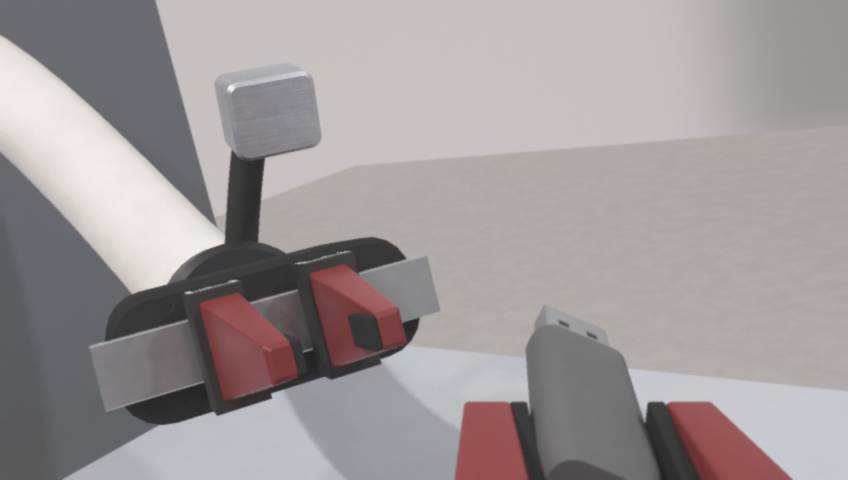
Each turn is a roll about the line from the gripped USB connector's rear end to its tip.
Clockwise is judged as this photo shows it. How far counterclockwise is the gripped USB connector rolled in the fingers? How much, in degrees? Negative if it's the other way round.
-23
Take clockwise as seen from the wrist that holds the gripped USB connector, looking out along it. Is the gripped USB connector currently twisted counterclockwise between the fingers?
no
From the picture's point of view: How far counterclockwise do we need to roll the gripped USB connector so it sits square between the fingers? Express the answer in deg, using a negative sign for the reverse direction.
+23
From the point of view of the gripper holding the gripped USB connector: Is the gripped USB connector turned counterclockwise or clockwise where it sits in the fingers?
clockwise
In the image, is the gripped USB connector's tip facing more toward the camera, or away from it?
away
